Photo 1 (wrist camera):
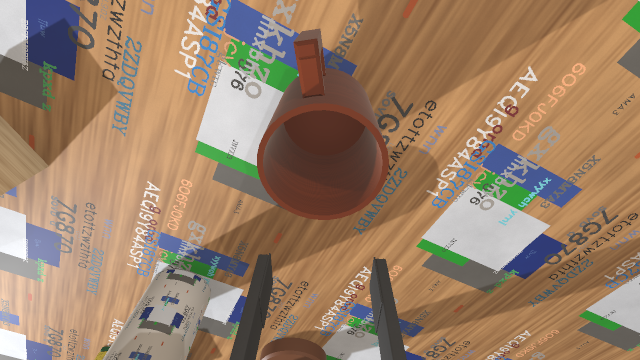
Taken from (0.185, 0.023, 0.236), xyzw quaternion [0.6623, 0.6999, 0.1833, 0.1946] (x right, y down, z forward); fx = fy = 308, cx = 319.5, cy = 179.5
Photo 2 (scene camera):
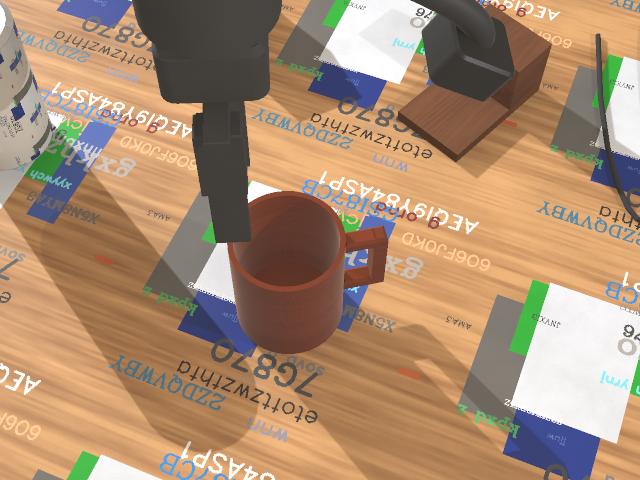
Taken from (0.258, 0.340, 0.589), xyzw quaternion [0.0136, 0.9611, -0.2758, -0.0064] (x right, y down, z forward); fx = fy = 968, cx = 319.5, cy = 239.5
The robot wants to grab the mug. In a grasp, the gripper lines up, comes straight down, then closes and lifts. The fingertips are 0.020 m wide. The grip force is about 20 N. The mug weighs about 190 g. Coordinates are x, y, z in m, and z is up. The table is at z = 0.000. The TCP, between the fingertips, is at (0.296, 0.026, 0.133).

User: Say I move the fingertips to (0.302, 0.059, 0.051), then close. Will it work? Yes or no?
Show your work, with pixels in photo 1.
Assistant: Open fingertips: (336, 189) and (403, 192)
Their height above the table: 0.051 m
Way in: a finger hits the mug at (337, 217).
Answer: No
